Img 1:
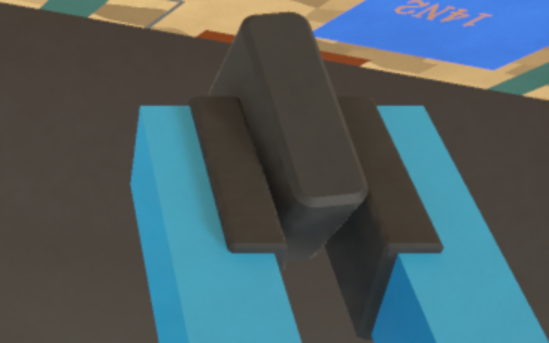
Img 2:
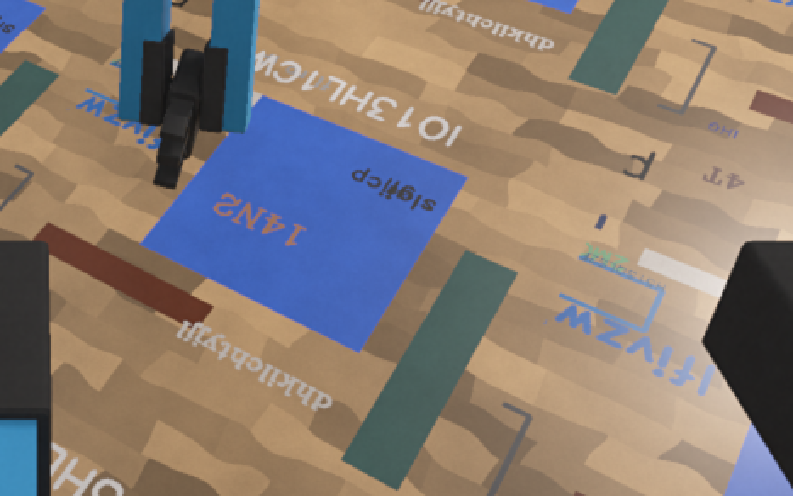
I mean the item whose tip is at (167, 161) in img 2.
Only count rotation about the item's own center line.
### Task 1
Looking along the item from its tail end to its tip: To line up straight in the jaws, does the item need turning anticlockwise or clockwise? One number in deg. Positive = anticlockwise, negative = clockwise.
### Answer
-7
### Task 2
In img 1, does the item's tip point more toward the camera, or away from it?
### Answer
Away
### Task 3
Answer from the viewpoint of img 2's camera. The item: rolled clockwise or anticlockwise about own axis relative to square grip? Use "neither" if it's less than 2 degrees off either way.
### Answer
Clockwise
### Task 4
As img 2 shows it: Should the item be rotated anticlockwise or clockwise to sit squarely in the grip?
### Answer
Anticlockwise
